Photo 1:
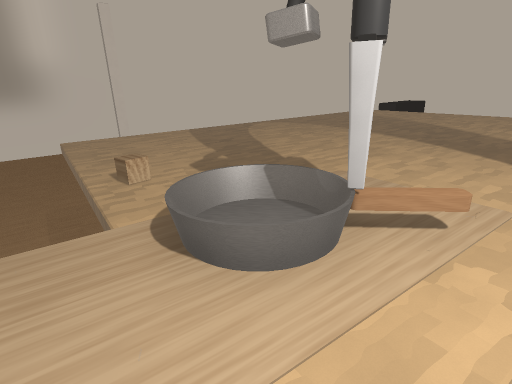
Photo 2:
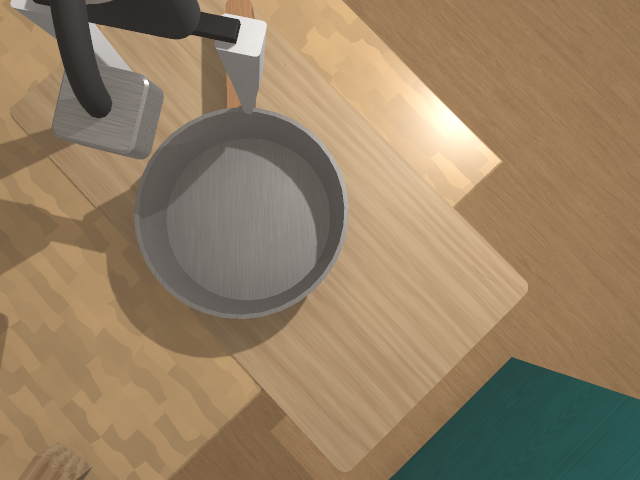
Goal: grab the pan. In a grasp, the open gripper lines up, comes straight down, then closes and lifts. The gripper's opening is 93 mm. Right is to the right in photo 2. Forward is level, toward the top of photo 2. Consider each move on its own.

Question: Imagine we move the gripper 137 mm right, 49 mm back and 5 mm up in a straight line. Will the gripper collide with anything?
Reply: No

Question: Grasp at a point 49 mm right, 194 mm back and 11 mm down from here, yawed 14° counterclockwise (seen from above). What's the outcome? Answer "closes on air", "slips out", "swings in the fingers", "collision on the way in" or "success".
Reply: closes on air
